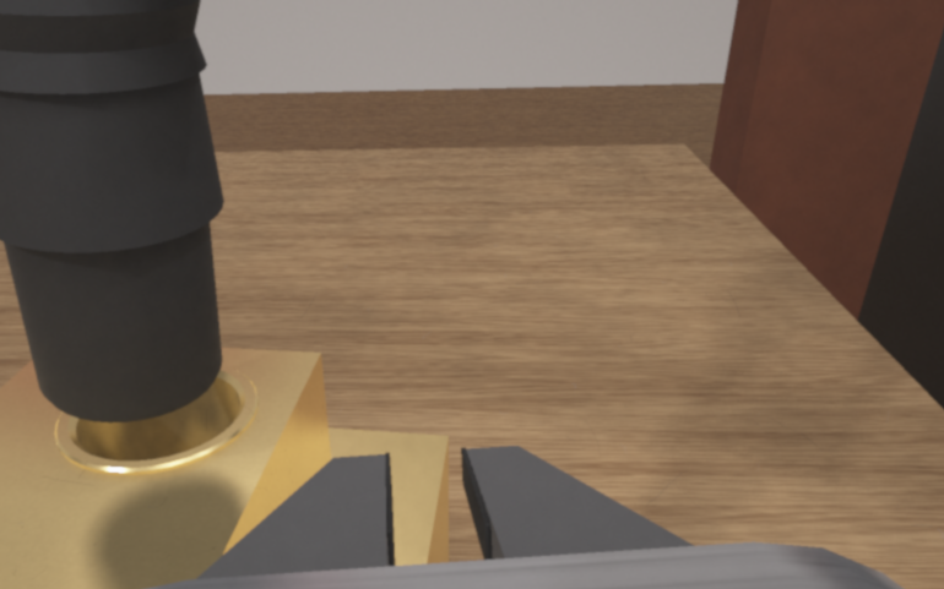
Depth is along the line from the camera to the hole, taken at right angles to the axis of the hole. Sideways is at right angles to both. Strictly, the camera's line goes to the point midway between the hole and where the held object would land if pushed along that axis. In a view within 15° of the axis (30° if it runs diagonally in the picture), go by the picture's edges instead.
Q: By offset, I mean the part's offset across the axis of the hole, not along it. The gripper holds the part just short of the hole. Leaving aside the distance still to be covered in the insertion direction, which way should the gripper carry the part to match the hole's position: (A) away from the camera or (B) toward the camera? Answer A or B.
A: A

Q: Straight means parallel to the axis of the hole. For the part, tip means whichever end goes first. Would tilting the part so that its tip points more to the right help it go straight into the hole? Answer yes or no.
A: yes

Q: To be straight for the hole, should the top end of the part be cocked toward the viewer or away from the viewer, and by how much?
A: Away from the viewer, 3°

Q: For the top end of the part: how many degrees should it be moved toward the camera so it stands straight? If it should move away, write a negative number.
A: -3°

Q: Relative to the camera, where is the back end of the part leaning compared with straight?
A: Toward the camera

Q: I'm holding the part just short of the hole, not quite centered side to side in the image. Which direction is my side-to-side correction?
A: Rightward.

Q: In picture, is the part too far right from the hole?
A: No
